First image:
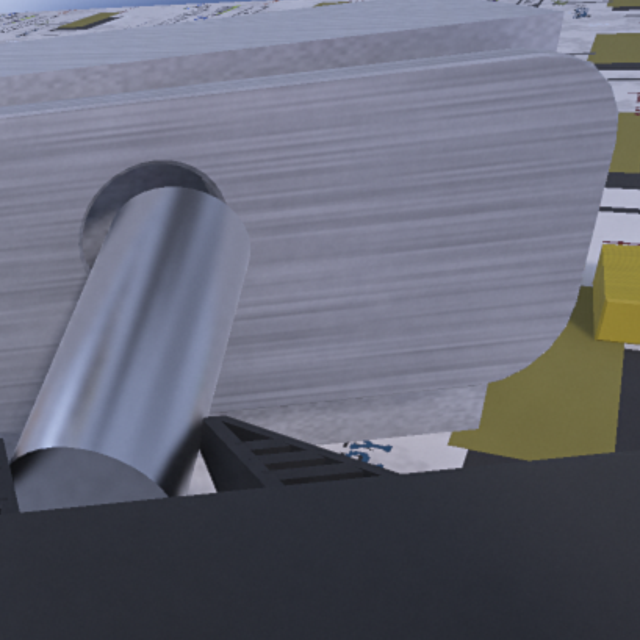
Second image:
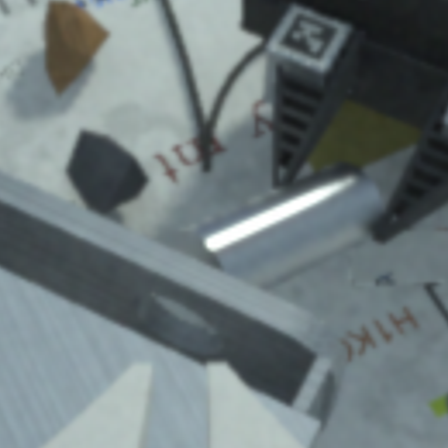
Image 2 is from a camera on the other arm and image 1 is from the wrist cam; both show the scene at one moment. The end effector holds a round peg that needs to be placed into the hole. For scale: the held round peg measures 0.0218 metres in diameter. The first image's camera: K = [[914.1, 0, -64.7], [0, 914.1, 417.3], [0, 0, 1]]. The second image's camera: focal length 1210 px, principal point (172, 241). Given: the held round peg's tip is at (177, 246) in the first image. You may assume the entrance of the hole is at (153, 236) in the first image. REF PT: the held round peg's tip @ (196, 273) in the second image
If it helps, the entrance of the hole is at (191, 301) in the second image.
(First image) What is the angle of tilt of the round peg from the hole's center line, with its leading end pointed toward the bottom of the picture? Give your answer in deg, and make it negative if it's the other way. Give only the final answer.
-20

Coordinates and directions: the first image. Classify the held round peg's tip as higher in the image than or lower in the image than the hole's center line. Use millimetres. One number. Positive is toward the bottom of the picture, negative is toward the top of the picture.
0

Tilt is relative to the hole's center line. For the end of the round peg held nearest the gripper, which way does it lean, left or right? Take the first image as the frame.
left

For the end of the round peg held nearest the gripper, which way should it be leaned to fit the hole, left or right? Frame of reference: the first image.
right

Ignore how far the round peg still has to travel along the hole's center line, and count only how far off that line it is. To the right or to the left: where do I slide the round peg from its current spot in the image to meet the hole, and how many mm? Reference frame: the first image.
To the left, 2 mm

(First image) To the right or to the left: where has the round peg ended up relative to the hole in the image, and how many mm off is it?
To the right, 2 mm
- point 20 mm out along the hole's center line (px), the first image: (186, 278)
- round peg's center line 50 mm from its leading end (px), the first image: (92, 493)
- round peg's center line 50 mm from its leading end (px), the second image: (345, 204)
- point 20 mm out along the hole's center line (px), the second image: (229, 234)
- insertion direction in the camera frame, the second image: [-0.47, 0.77, -0.43]
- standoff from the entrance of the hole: 7 mm
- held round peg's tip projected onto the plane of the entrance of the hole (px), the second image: (183, 296)
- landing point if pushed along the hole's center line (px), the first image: (166, 233)

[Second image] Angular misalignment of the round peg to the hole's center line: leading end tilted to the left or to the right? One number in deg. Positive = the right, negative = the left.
-29

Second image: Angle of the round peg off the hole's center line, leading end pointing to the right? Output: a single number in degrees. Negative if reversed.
-29
